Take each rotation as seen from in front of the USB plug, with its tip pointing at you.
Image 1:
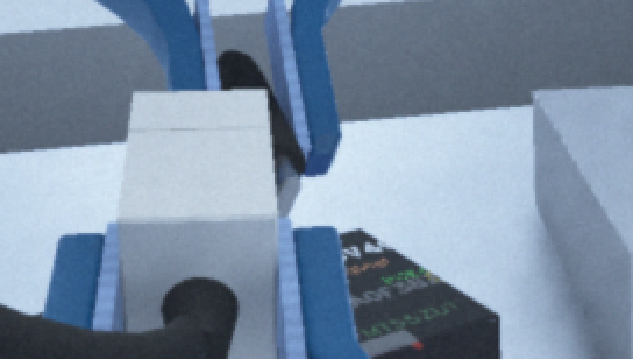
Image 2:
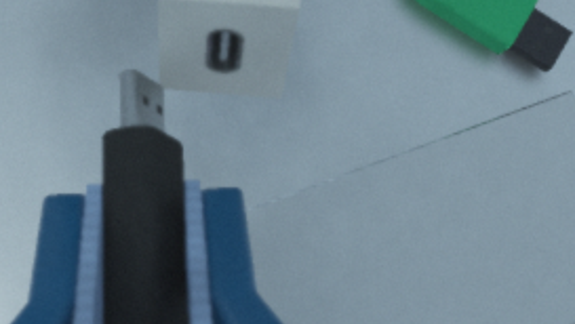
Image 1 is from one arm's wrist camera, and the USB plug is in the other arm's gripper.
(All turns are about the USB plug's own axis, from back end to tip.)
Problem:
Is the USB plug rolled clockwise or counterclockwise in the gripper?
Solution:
Clockwise
